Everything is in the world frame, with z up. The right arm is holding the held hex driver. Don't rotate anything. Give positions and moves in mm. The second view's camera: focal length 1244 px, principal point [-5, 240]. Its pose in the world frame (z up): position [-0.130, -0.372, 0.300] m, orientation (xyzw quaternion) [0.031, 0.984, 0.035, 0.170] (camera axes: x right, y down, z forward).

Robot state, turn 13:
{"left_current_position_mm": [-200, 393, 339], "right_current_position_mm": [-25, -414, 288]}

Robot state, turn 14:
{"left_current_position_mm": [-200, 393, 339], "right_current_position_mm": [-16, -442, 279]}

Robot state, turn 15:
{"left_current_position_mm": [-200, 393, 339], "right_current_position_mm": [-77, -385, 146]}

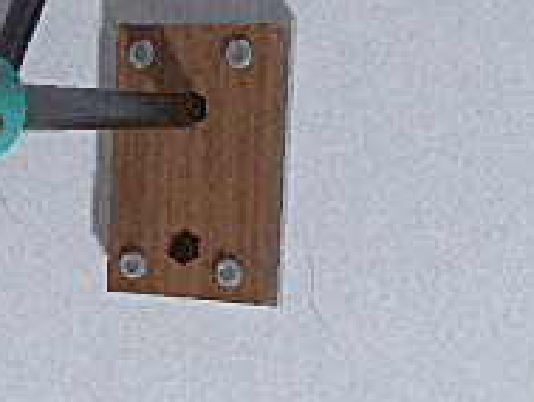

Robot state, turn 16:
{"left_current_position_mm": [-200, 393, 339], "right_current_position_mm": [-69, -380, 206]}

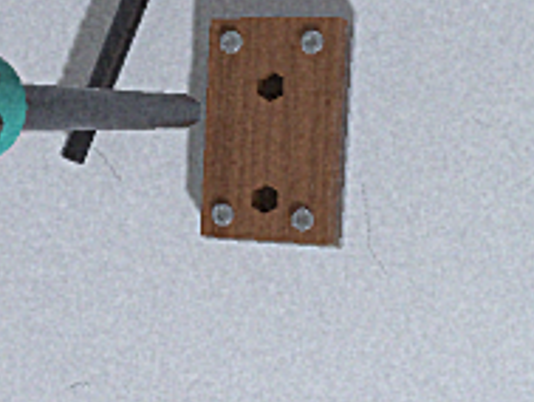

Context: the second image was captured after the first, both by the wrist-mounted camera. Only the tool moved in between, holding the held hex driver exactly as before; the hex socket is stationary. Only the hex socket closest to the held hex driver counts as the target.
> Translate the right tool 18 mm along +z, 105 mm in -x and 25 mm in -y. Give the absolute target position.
[-174, -405, 224]

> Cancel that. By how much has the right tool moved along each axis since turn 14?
[-53, 62, -73]

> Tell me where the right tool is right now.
[-69, -380, 206]
